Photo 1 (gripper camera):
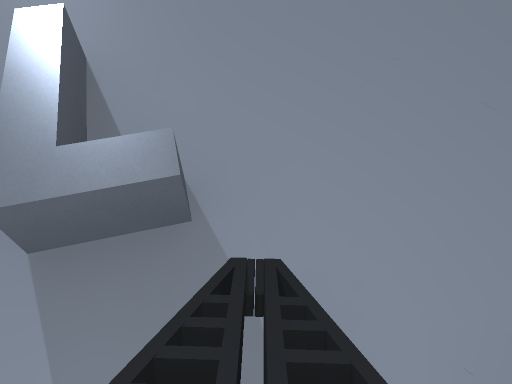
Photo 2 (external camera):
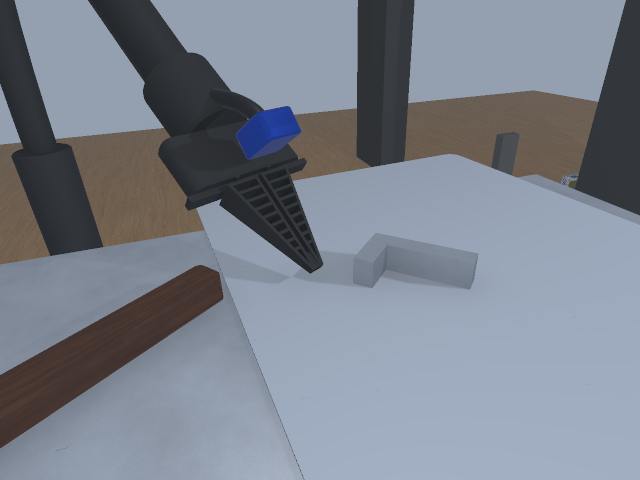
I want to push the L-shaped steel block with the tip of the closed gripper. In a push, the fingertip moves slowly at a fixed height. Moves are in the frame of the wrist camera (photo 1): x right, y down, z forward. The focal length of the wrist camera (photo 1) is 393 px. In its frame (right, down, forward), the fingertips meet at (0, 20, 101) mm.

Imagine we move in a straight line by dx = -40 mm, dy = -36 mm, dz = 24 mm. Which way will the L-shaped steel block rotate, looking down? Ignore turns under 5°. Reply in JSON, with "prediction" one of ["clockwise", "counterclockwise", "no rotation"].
{"prediction": "counterclockwise"}

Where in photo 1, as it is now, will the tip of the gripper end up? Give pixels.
(131, 140)
